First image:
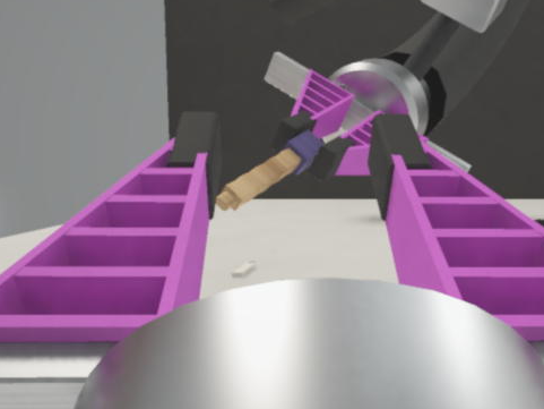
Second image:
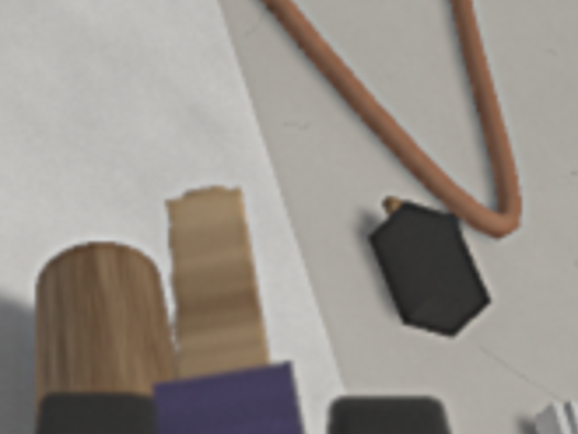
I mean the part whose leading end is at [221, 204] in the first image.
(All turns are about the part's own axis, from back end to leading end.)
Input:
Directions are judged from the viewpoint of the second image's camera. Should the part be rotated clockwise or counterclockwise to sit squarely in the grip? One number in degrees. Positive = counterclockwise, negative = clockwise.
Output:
-11
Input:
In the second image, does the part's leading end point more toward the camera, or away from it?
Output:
away
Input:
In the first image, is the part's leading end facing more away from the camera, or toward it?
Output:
toward
